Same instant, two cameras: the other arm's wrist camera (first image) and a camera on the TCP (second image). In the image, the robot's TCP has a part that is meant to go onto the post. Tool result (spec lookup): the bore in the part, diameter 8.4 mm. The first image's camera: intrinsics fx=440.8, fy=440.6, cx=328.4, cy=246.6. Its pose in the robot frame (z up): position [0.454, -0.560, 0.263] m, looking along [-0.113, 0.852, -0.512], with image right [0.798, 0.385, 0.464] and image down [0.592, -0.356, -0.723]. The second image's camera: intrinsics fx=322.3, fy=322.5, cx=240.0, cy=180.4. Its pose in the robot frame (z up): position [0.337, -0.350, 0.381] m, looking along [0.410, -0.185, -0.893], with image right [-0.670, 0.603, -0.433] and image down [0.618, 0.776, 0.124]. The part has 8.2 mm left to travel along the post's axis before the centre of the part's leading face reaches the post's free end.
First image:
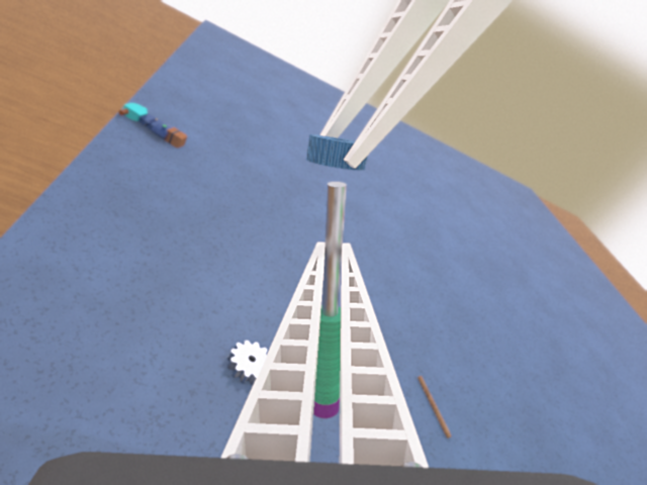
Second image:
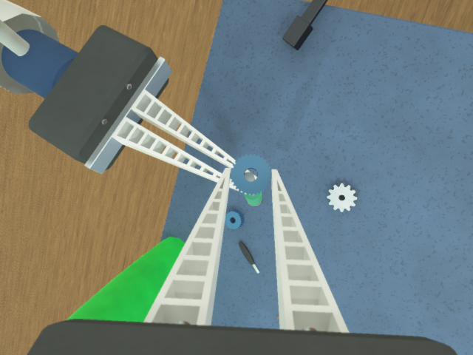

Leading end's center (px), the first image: [335, 164]
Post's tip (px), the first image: [337, 184]
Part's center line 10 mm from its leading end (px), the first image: [339, 140]
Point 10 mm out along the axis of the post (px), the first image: [338, 161]
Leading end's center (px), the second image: [250, 175]
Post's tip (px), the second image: [248, 177]
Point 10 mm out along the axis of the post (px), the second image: [247, 174]
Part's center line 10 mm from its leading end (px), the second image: [250, 174]
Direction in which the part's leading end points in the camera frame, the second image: [0.03, 0.01, 1.00]
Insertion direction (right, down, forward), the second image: [0.08, 0.17, 0.98]
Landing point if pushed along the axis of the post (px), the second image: [251, 177]
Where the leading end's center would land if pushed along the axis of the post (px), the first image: [334, 183]
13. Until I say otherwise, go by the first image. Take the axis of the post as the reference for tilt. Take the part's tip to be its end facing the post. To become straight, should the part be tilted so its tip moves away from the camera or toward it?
It should be tilted so its tip moves away from the camera.
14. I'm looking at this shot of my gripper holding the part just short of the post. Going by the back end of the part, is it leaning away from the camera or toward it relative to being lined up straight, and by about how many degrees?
Away from the camera, 7.1°
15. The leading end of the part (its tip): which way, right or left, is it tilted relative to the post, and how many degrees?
Left, 6.4°
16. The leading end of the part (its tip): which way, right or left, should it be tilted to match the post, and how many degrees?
Right, 6.4°
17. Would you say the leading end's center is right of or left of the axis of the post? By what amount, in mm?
1.2 mm left
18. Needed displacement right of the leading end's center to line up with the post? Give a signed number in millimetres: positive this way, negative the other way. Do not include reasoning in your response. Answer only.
1.2
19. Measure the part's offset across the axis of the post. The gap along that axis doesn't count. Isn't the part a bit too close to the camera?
No
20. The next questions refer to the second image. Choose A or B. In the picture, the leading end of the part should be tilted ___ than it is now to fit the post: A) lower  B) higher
A
